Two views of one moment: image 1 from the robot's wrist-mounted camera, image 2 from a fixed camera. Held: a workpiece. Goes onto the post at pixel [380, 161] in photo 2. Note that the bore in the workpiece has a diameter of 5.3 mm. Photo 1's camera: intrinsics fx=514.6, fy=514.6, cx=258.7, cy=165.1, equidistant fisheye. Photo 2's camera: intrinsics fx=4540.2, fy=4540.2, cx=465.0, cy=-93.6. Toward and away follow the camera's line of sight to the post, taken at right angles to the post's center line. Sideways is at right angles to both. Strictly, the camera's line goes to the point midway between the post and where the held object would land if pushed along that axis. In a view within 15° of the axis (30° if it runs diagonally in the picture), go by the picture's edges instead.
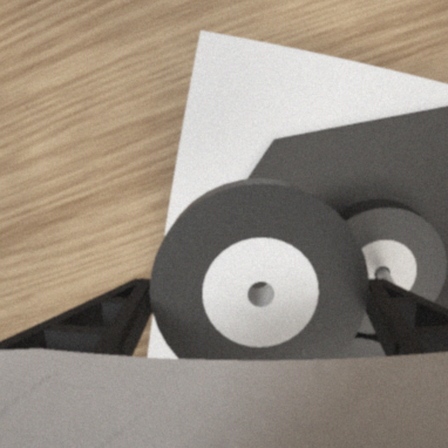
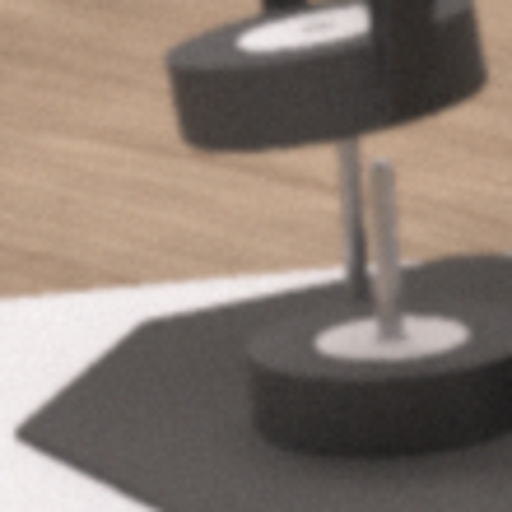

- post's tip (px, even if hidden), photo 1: (404, 311)
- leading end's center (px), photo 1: (257, 277)
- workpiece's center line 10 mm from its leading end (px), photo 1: (260, 291)
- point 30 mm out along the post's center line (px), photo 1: (439, 371)
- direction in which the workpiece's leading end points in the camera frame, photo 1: [-0.06, -0.07, 1.00]
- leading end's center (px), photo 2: (335, 112)
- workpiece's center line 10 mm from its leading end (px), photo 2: (321, 41)
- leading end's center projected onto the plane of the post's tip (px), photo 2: (344, 233)
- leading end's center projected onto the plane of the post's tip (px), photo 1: (257, 250)
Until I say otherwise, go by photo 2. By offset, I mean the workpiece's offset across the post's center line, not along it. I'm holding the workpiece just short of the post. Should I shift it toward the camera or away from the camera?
I should shift it away from the camera.
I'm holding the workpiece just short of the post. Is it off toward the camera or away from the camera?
It's off toward the camera.
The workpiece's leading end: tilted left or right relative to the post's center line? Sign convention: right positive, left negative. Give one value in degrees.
7
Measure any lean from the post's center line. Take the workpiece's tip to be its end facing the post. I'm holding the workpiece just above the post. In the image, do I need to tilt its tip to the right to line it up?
No
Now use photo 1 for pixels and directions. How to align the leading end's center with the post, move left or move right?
right
